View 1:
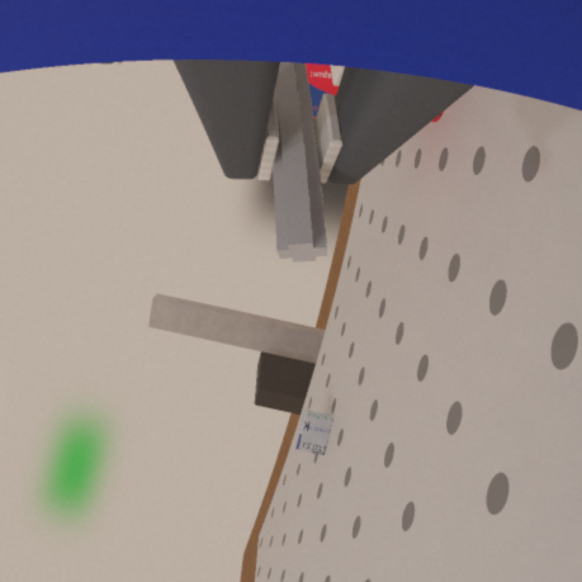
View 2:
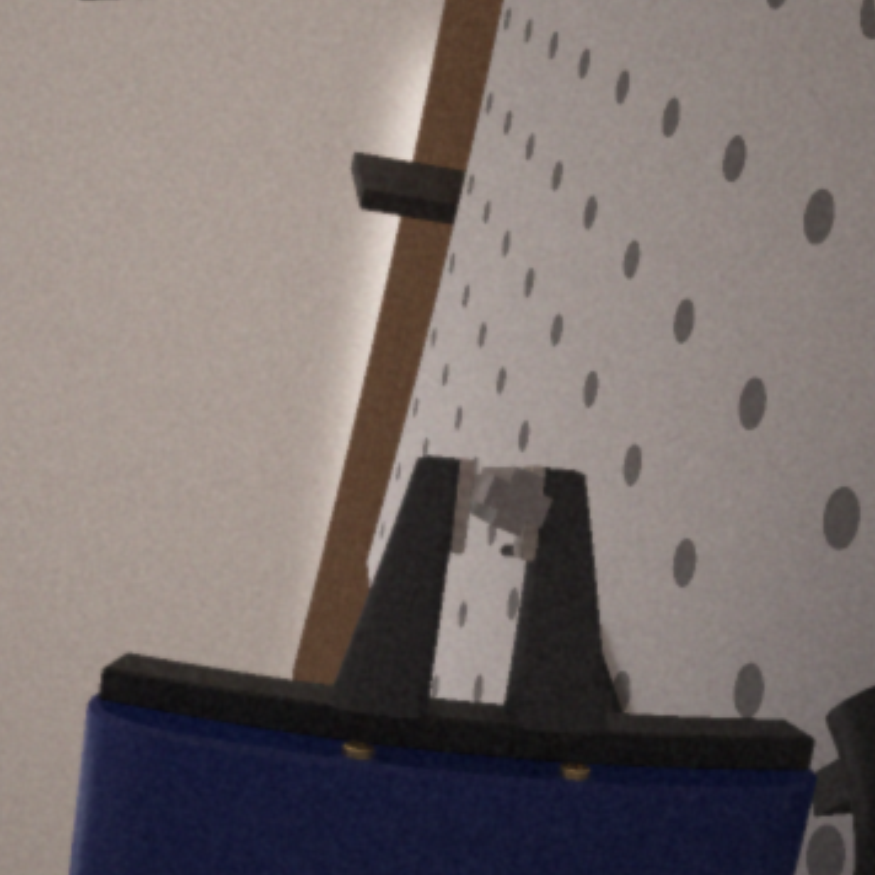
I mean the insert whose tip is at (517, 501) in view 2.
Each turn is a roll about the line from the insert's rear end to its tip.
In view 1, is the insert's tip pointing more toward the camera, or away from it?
Away
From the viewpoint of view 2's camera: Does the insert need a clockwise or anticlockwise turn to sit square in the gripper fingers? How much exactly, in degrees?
Anticlockwise, 16°
